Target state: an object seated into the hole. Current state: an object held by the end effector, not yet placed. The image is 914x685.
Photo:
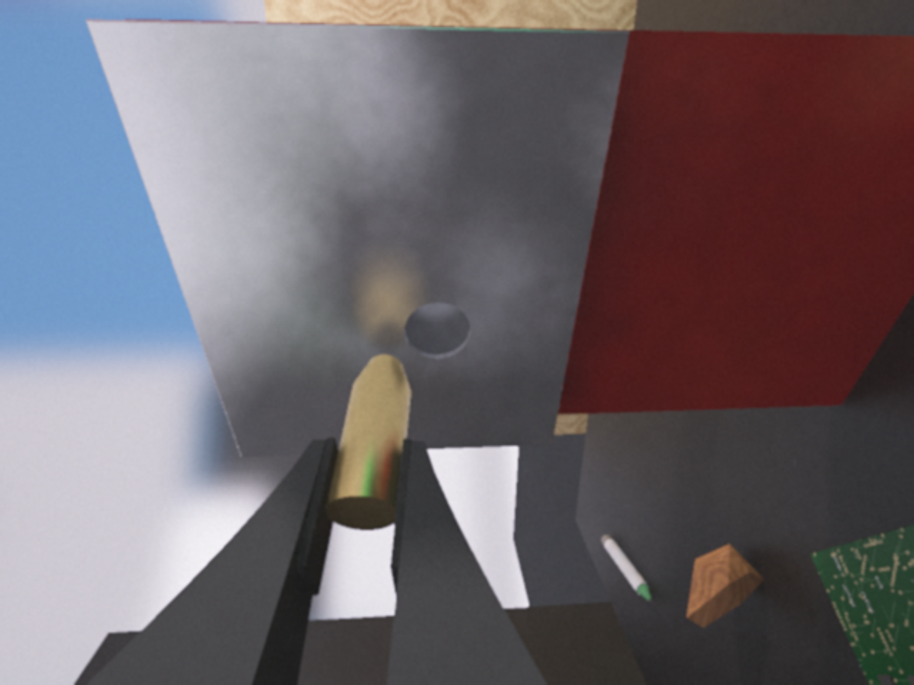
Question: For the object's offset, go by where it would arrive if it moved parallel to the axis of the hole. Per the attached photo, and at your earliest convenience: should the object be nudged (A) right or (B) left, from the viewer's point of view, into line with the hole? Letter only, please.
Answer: A
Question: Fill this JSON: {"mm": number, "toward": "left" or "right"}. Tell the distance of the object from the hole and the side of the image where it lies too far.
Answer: {"mm": 15.3, "toward": "left"}
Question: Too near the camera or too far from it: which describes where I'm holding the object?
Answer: Too far from it.
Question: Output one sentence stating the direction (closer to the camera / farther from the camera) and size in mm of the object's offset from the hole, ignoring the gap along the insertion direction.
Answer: The object is 7.0 mm farther from the camera.
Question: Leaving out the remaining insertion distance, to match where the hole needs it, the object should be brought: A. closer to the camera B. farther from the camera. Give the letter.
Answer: A
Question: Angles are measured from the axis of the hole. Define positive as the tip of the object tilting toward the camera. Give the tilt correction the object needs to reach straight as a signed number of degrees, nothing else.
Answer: -9
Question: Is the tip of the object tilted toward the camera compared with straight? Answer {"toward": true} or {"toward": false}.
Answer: {"toward": true}
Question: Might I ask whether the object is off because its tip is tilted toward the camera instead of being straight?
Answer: Yes
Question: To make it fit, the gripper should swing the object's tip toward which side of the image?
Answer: Left
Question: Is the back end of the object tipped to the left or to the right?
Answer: left
